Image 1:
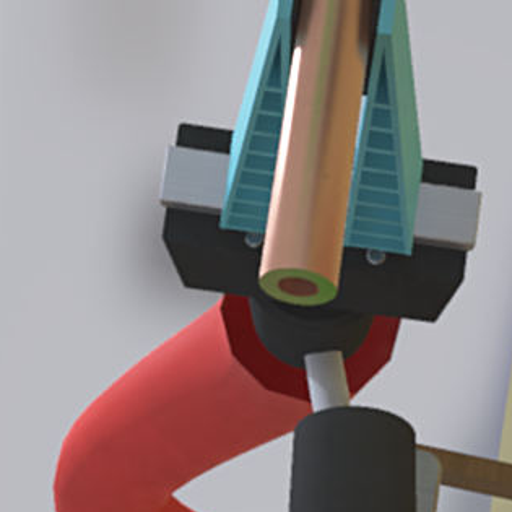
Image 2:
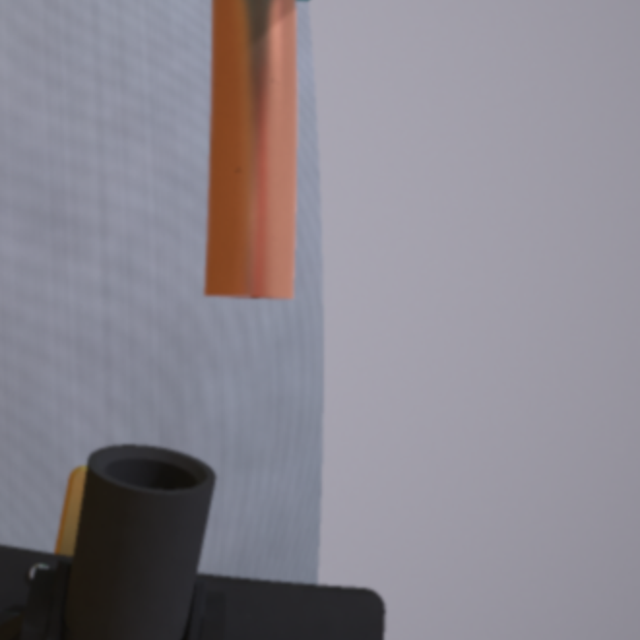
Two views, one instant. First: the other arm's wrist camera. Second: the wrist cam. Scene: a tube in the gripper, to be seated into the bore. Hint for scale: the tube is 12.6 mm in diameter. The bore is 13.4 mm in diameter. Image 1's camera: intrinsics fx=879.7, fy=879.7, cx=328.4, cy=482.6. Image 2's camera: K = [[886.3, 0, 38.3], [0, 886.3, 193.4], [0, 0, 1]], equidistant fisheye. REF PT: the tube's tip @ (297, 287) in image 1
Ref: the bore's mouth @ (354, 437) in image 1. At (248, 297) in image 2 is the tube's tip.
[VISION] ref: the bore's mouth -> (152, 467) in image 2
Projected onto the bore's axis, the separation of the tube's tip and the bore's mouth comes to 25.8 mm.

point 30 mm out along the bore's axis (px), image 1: (359, 277)
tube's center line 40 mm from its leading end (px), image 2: (253, 21)
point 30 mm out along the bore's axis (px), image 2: (184, 261)
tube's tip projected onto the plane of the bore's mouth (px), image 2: (218, 470)
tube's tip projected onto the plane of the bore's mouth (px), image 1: (288, 427)

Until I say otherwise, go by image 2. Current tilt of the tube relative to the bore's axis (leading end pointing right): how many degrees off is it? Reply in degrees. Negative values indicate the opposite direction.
+5.9

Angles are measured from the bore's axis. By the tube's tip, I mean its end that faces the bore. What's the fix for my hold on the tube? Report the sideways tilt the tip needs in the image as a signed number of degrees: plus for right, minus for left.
-5.9°

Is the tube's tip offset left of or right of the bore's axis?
right

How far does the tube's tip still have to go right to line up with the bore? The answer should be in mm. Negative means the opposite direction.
-9.5

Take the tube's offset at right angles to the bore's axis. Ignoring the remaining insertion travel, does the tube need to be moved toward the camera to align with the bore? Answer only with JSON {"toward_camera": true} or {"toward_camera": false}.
{"toward_camera": true}

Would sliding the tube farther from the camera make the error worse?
Yes

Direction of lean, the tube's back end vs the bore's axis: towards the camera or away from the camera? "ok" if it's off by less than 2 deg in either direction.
away

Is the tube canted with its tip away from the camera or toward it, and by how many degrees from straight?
Tip toward the camera, 11.1°

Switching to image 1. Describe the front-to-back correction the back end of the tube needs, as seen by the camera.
Leaning away from the camera

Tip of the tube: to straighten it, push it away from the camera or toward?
Toward
